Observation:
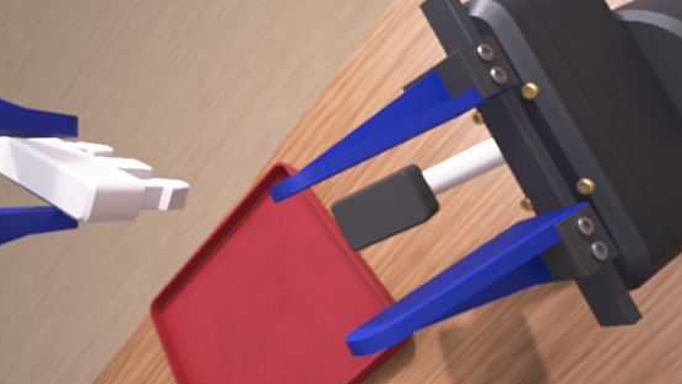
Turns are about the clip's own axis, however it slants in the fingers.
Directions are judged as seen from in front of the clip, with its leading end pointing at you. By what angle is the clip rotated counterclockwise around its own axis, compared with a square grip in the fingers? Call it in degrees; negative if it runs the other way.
19

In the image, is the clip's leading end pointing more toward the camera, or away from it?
away

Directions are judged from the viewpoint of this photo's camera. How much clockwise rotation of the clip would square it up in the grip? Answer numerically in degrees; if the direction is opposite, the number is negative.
-19

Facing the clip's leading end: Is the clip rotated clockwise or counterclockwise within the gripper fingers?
counterclockwise
